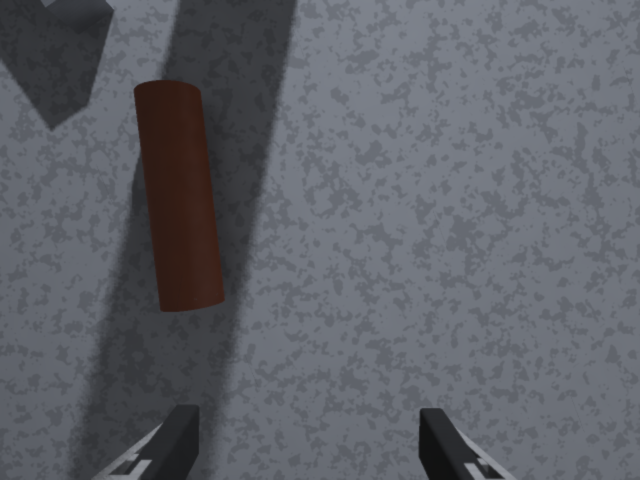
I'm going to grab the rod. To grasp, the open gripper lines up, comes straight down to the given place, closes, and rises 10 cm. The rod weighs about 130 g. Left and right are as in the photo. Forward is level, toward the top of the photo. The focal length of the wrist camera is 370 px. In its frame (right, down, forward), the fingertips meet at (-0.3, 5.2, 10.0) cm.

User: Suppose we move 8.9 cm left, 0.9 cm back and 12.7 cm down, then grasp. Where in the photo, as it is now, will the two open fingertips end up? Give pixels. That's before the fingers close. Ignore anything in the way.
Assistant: (116, 331) and (214, 333)

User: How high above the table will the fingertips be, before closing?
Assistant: 2.2 cm

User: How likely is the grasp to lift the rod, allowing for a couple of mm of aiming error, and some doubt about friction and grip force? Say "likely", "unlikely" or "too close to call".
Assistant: unlikely

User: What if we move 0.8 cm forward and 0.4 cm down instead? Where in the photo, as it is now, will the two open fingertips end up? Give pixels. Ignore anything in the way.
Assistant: (203, 393) and (415, 396)

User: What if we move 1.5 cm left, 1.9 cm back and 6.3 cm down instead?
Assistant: (211, 394) and (345, 396)

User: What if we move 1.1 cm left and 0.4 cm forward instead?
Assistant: (158, 416) and (378, 419)
